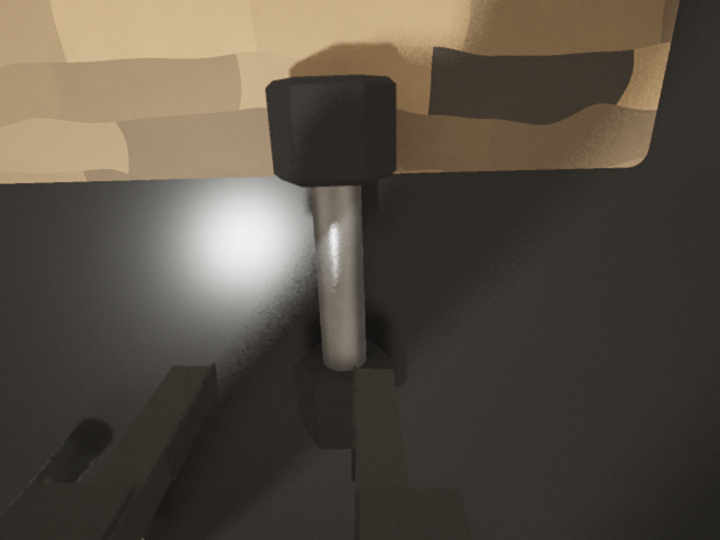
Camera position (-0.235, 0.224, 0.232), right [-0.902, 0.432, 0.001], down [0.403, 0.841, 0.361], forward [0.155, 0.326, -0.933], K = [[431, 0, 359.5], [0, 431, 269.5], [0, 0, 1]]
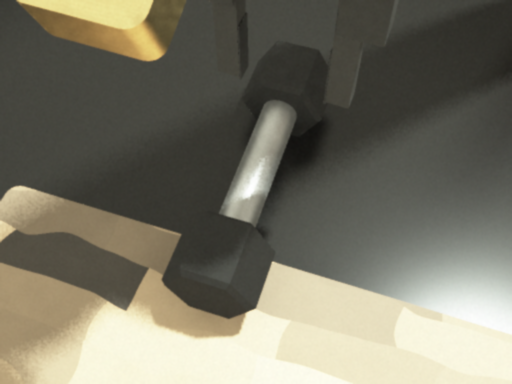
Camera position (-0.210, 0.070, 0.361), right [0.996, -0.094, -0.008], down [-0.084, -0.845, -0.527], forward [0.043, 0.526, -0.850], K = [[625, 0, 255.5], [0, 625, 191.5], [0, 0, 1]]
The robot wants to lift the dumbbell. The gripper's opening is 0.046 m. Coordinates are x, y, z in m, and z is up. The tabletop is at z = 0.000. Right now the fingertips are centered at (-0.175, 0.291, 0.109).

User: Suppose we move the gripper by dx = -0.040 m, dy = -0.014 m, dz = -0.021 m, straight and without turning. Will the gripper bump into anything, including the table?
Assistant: No.

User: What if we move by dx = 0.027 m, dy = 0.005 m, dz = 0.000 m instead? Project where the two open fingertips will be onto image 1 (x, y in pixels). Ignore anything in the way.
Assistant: (160, 415) and (291, 417)

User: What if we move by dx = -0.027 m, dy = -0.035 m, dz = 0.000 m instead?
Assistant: (229, 256) and (381, 258)
